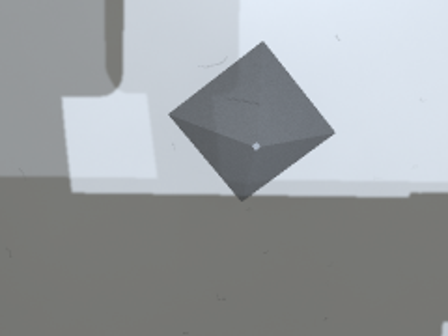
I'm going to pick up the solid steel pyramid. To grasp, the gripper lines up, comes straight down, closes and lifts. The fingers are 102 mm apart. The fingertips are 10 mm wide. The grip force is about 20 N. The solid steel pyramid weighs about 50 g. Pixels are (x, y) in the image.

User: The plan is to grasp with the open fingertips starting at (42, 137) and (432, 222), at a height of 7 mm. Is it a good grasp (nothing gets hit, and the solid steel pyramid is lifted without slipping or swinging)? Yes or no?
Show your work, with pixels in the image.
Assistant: Way in: clear.
The fingers overlap it by 5 mm from their tips.
They meet a corner or a slope.
That's too steep for friction to hold.
Answer: No
